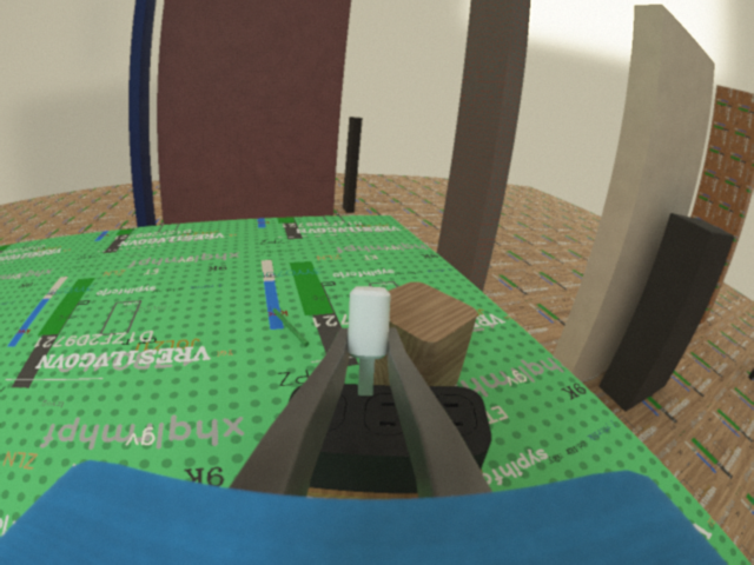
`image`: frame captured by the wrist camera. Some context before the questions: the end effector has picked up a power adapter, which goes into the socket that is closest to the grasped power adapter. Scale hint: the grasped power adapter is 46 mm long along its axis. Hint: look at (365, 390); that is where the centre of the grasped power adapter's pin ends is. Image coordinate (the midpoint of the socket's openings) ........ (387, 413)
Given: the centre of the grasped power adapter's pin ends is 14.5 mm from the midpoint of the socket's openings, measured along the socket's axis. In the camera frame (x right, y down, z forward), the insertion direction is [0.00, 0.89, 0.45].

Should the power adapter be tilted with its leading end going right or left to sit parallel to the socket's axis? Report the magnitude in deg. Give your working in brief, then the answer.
Leading end at (365, 390)
30 mm back along its center line: (368, 325)
If it were straight, that would be at (364, 336)
The difference has a component of 3.3 px right
At about 2.39 px/mm, that's 3.3 / 2.39 = 1.4 mm
Its tail end leans asin(1.4 / 30) = 3° that way, so its leading end points left
Answer: right, 3°

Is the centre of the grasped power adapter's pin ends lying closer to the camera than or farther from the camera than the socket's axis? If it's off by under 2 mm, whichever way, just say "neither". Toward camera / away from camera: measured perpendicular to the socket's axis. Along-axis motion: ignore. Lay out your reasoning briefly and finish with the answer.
Leading end at (365, 390), socket at (387, 413)
Gap along the axis ≈ 14.5 mm
Pushed straight in, it lands at (365, 412)
Its miss has a component of 1.0 px farther from the camera
Scale that way ≈ 1.52 px/mm
Offset = 1.0 / 1.52 = 0.7 mm
Answer: neither

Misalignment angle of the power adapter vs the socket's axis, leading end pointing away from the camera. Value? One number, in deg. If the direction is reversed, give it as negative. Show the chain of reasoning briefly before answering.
If it were straight, the power adapter would be seen about 46° from end-on
It's seen about 70° from end-on
Its tail end leans 70 - 46 = 24° farther from the camera, so its leading end points closer to the camera
Answer: -24

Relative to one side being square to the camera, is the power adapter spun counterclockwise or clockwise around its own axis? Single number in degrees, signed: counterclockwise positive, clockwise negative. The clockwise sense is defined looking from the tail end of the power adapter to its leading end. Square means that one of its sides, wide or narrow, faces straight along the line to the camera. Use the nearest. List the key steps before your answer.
Across its leading end, its midline runs from (358, 390) to (372, 390)
Square to the camera, that would run from (358, 390) to (372, 390)
So it's rolled about 0°
Answer: 0

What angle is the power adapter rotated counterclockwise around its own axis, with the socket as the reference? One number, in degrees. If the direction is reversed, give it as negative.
3
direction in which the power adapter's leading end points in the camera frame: [-0.05, 1.00, 0.06]
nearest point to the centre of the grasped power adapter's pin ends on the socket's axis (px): (388, 391)
